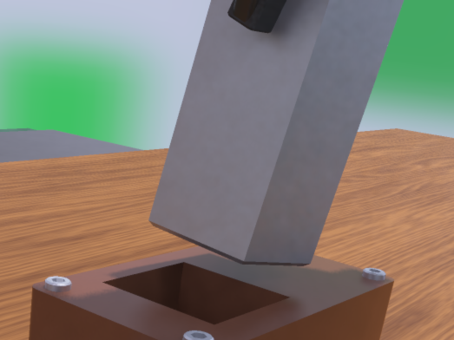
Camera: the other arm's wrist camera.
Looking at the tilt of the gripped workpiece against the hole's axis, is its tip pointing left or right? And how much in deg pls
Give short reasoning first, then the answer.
Tip at (228, 246)
50 mm back along its center line: (287, 61)
If it were straight, that would be at (259, 55)
The difference has a component of 29.1 px right
At about 3.96 px/mm, that's 29.1 / 3.96 = 7.3 mm
Its top leans asin(7.3 / 50) = 8° that way, so its tip points left
=> 8 degrees left

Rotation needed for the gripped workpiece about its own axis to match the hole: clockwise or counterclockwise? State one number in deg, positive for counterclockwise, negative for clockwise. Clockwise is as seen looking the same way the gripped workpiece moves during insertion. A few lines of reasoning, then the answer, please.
Across its tip, its midline runs from (187, 228) to (274, 265)
Matched to the hole, that would run from (185, 228) to (275, 265)
So it's rolled about 4° clockwise
=> 4

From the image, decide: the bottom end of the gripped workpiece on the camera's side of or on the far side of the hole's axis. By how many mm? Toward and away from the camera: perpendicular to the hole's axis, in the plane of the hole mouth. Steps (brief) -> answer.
Tip at (228, 246), hole at (197, 289)
Gap along the axis ≈ 8.5 mm
Pushed straight in, it lands at (224, 275)
Its miss has a component of 18.0 px away from the camera
Scale that way ≈ 1.08 px/mm
Offset = 18.0 / 1.08 = 16.7 mm
=> 16.7 mm to the far side

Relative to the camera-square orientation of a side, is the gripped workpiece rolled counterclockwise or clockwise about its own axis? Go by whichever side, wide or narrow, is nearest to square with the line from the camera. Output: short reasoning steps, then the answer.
Across its tip, its midline runs from (187, 228) to (274, 265)
Square to the camera, that would run from (175, 230) to (282, 262)
So it's rolled about 34° clockwise
=> clockwise

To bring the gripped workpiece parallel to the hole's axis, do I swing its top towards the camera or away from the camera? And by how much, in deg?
5 degrees towards

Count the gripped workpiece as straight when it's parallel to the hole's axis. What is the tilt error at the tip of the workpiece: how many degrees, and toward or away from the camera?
5° toward the camera
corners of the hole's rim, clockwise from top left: (101, 282), (183, 261), (290, 297), (214, 324)
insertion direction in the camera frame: [-0.10, 0.92, 0.37]
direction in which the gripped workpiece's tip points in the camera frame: [-0.26, 0.92, 0.30]
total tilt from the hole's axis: 10 degrees
